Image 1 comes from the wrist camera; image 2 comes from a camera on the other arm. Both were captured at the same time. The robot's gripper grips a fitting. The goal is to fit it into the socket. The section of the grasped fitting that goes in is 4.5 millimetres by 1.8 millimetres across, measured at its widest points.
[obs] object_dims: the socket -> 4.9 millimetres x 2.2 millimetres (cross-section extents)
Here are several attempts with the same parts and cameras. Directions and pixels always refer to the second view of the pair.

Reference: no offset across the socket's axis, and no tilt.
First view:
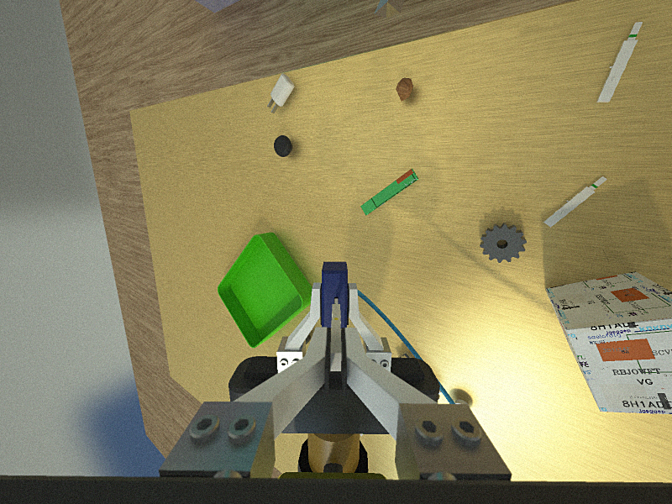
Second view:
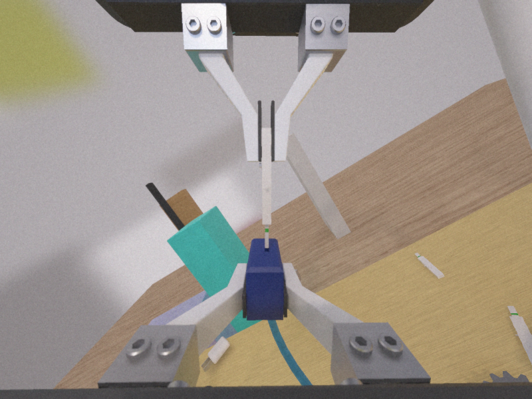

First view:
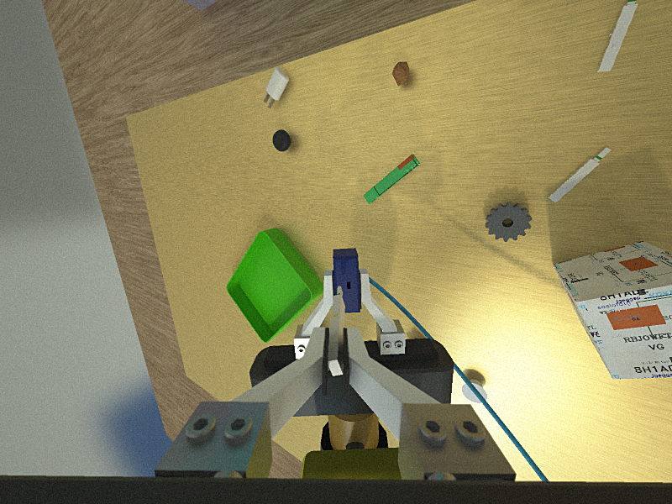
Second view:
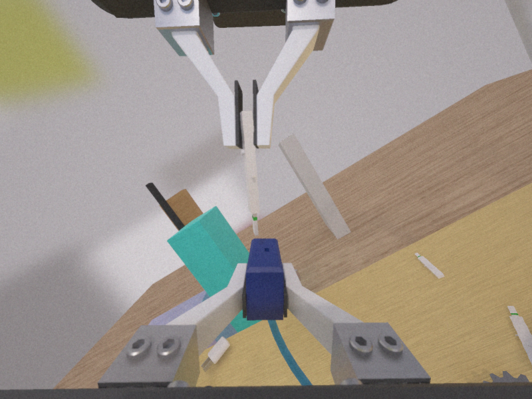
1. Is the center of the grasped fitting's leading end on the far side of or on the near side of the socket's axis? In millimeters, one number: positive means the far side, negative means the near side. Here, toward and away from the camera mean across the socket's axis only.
1.3

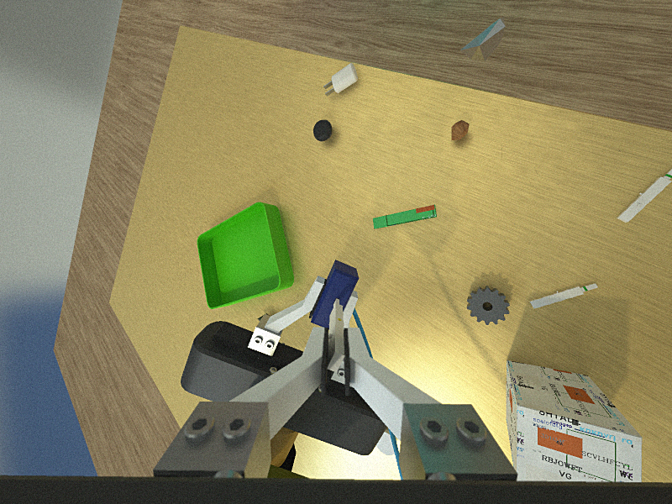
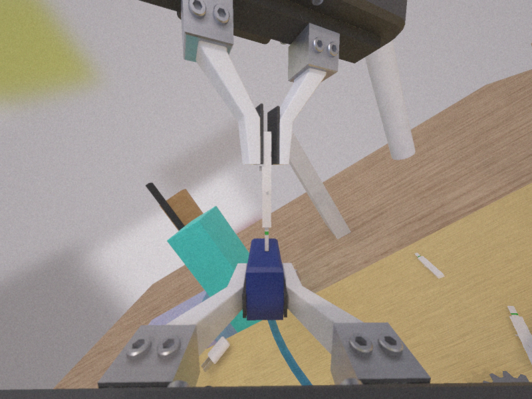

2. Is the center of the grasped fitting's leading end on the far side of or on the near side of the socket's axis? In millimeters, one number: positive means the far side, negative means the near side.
0.1

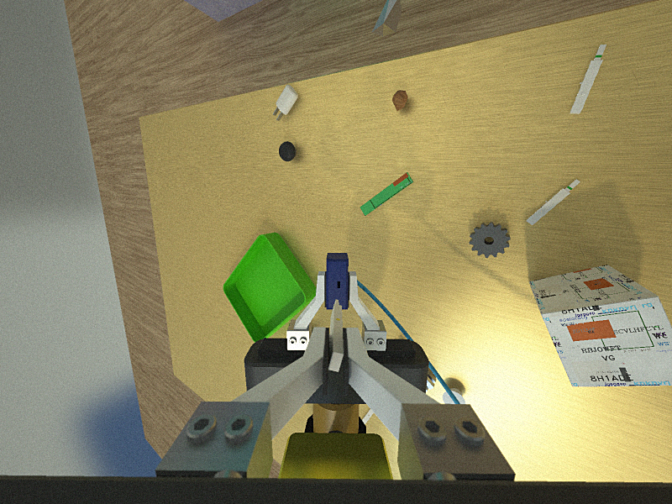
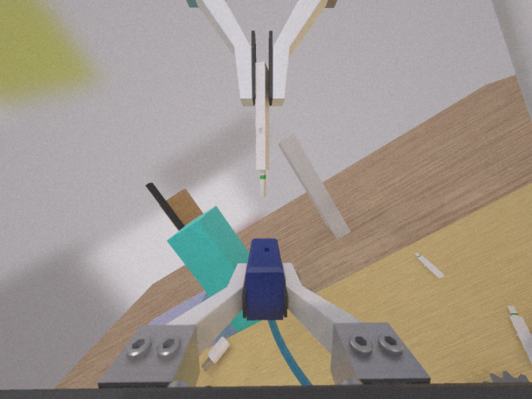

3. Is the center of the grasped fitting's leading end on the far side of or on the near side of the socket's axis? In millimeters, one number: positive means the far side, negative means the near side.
-1.9

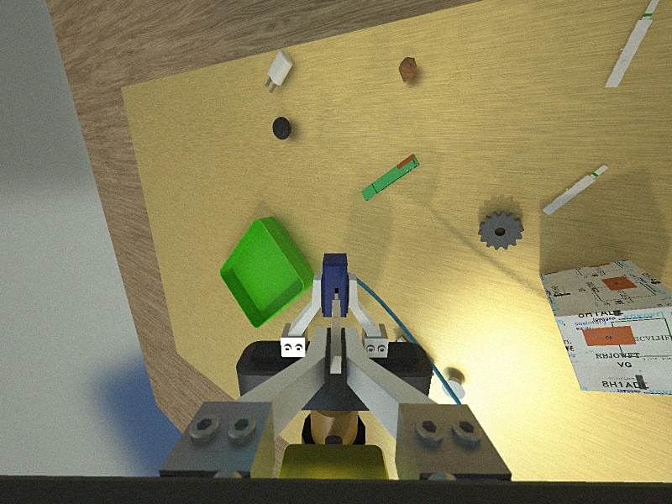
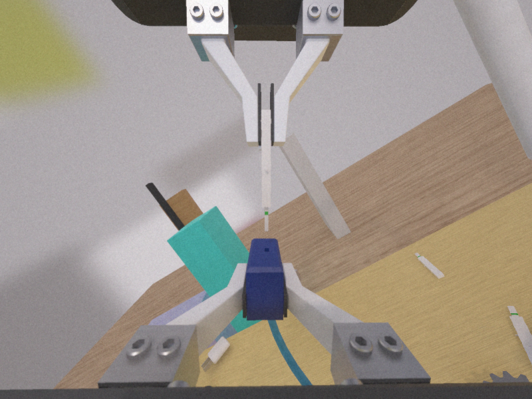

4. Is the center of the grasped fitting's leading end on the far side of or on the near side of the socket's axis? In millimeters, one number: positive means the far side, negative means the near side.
1.6

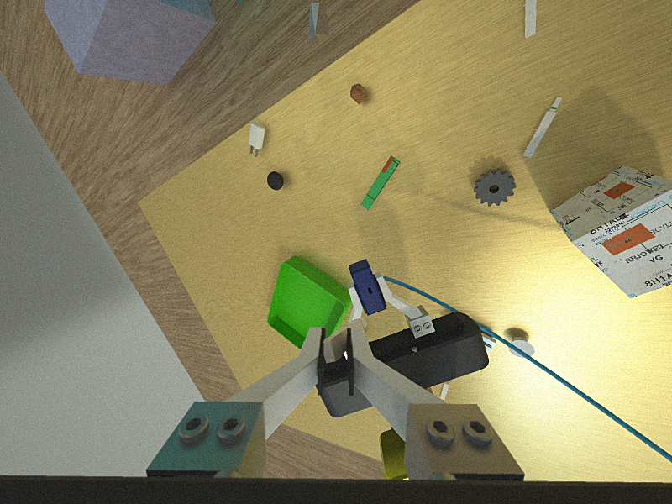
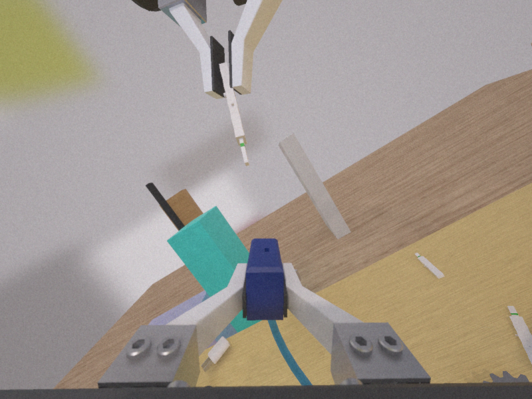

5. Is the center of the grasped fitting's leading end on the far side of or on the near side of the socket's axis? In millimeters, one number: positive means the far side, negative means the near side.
0.6
